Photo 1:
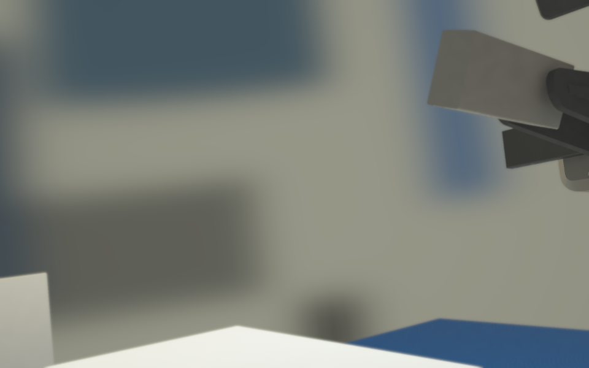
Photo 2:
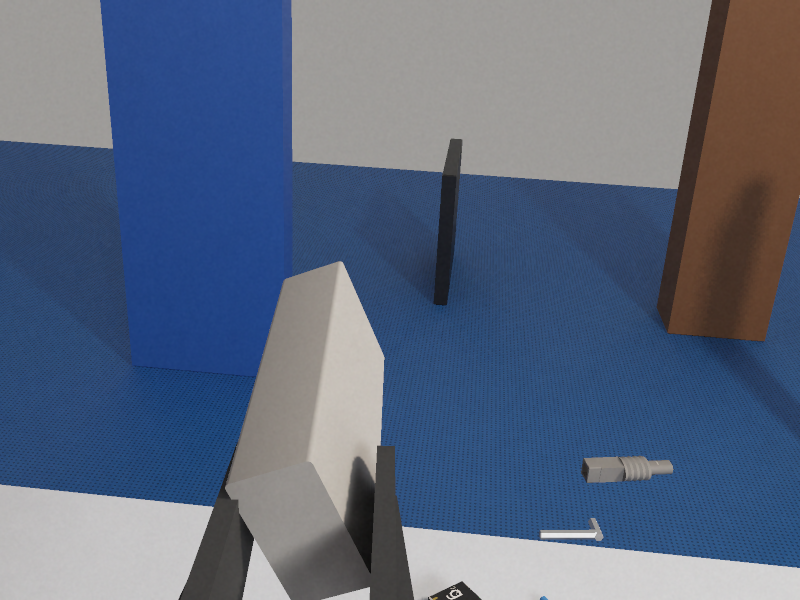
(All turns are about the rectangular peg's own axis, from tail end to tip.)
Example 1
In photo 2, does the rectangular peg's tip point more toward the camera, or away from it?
away
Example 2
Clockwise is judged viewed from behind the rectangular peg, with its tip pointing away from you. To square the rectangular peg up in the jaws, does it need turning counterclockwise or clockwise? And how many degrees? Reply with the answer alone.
clockwise, 23 degrees
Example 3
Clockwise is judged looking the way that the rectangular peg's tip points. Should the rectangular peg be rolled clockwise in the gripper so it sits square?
yes
